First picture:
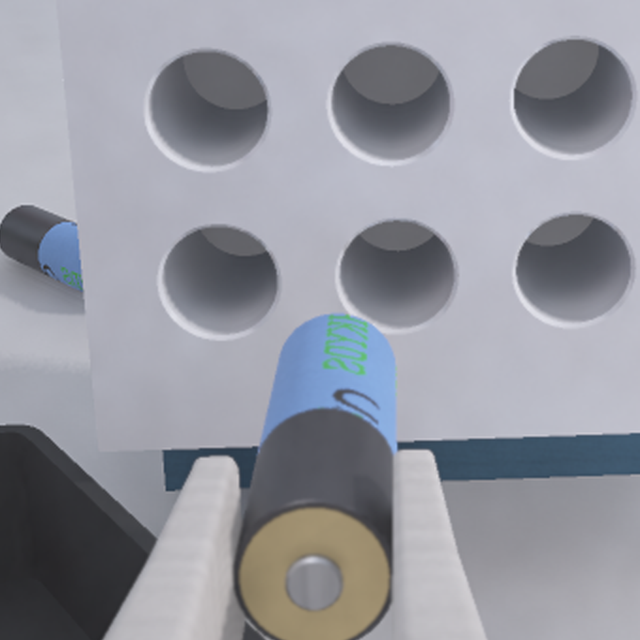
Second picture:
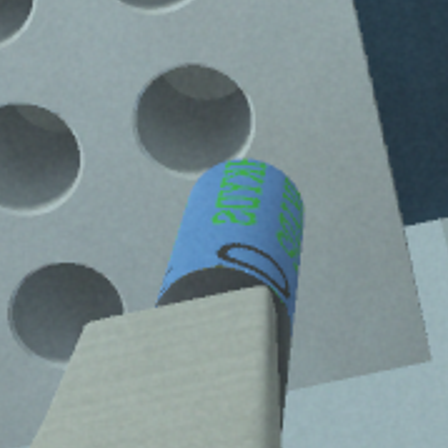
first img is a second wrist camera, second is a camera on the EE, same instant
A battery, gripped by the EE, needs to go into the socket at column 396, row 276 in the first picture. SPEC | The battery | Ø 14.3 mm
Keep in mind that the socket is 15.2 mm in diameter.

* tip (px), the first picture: (337, 368)
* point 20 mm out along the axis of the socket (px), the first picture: (397, 337)
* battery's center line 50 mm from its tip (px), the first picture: (314, 578)
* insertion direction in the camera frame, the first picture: [-0.02, -0.25, 0.97]
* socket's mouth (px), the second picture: (193, 121)
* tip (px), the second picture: (245, 212)
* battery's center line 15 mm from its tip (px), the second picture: (234, 268)
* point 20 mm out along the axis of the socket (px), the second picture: (183, 179)
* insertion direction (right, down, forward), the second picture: [-0.02, -0.25, 0.97]
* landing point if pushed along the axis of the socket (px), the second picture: (248, 164)
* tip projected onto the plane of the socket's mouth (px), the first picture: (341, 318)
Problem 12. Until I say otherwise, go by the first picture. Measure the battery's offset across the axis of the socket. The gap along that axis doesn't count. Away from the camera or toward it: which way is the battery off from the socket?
away
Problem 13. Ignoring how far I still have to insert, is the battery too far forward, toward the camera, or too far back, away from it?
It's too far back.
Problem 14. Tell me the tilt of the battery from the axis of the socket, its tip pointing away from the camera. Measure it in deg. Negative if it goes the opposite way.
3
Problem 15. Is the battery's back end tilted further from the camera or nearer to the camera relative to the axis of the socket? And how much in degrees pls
nearer, 3 degrees
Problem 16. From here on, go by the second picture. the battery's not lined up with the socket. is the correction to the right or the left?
to the left
